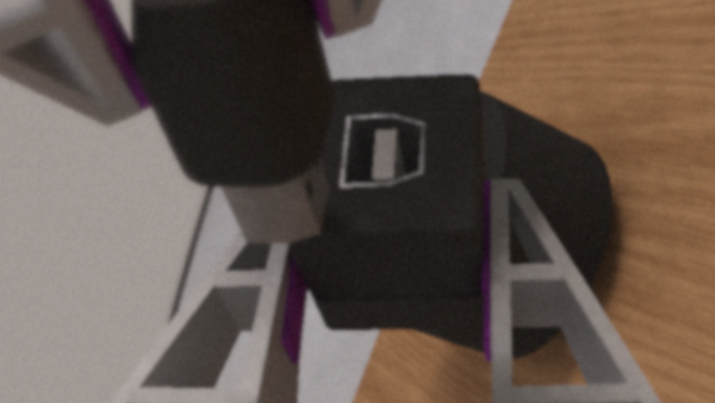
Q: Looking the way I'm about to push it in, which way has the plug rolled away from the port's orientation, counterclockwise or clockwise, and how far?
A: Clockwise, 3.5°.

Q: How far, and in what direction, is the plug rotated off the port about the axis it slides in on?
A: 3.5 degrees clockwise

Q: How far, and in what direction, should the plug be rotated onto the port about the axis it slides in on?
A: 3.5 degrees counterclockwise

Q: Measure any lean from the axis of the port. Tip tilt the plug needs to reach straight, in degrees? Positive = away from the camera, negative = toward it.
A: +5.7°

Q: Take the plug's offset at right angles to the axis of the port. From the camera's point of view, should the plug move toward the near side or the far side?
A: Toward the far side.

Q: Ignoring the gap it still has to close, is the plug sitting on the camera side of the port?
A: Yes

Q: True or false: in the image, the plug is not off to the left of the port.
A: False
